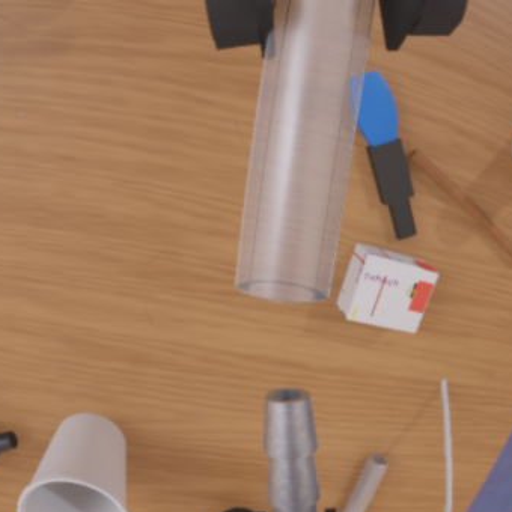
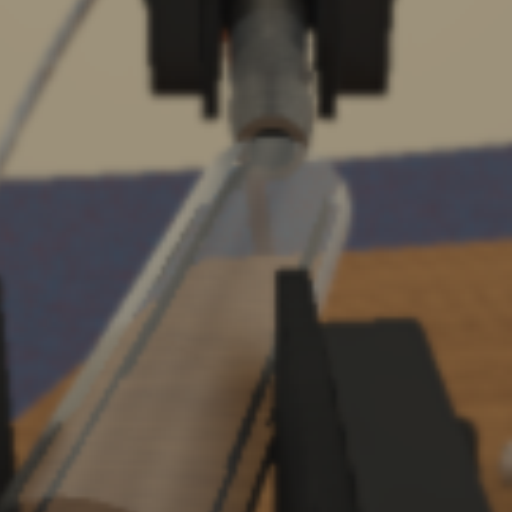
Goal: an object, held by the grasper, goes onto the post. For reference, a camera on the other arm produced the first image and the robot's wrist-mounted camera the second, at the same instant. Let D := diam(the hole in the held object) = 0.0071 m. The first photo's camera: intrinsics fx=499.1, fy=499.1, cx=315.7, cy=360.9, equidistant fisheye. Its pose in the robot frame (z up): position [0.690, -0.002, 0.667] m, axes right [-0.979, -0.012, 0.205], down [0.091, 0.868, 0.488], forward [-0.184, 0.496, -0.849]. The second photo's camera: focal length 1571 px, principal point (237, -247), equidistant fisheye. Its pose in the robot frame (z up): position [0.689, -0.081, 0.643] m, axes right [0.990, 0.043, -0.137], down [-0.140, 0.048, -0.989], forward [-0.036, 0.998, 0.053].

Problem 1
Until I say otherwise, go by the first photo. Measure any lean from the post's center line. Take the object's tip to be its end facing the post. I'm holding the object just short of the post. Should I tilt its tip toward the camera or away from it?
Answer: Toward the camera.

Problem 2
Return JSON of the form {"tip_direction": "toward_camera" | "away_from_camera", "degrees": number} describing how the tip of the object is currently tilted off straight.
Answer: {"tip_direction": "away_from_camera", "degrees": 6}

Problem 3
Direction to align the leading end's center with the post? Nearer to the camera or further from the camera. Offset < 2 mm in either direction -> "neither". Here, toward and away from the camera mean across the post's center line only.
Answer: neither

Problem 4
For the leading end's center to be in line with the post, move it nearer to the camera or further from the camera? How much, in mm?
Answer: further, 1 mm

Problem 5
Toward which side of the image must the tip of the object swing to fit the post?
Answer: Right

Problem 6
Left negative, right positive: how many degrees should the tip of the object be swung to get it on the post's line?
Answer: 10°
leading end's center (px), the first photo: (281, 291)
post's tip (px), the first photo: (287, 395)
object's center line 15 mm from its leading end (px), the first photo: (301, 148)
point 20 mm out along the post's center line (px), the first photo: (278, 217)
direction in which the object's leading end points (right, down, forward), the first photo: [-0.14, 0.92, 0.37]
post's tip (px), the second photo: (272, 148)
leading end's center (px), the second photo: (273, 208)
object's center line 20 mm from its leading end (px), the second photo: (211, 343)
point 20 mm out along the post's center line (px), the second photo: (275, 287)
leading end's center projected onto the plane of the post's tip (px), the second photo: (271, 131)
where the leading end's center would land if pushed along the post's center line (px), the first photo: (287, 399)
